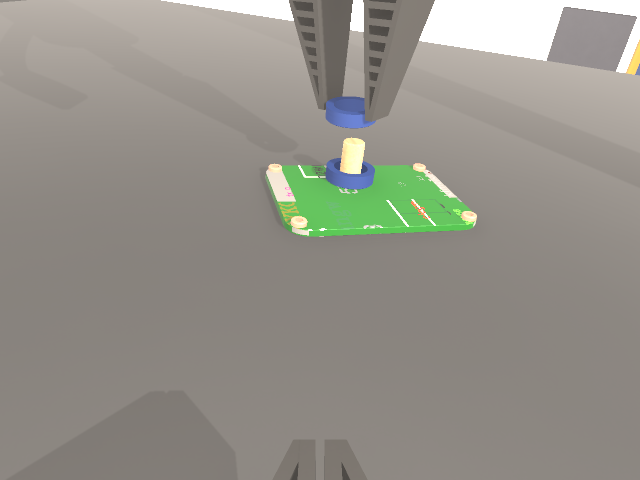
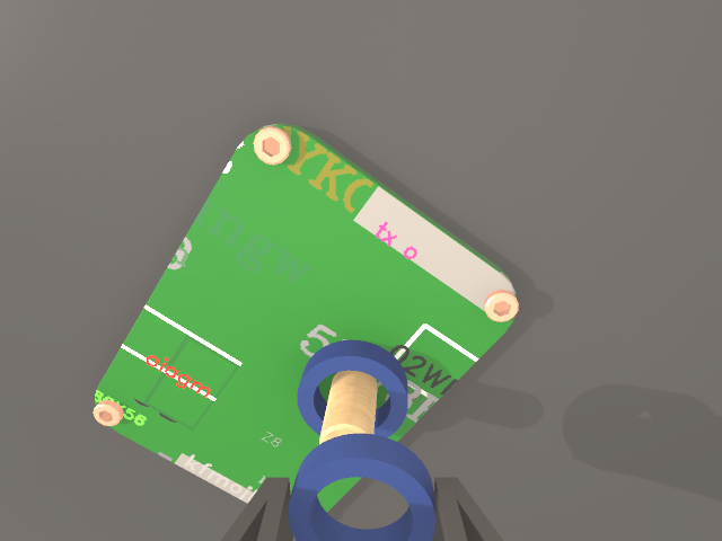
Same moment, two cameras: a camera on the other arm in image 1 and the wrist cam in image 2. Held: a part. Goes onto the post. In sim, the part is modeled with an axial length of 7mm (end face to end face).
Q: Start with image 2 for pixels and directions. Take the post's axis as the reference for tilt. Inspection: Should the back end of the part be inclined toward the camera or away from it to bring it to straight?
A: The back end should be inclined 6° away from the camera.
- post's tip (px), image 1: (354, 141)
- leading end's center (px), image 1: (350, 118)
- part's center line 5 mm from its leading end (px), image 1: (351, 108)
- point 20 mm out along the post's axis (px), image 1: (360, 100)
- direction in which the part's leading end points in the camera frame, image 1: [-0.03, 0.82, 0.58]
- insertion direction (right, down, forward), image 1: [-0.10, 0.85, 0.51]
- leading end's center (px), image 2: (363, 490)
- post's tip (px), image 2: (345, 447)
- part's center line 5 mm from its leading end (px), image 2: (361, 512)
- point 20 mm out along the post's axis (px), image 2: (331, 538)
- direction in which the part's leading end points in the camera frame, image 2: [0.08, -0.31, 0.95]
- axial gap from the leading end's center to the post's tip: 1.0 cm
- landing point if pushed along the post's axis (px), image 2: (367, 450)
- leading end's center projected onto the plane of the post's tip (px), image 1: (348, 138)
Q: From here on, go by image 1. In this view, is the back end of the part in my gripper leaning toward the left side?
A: Yes
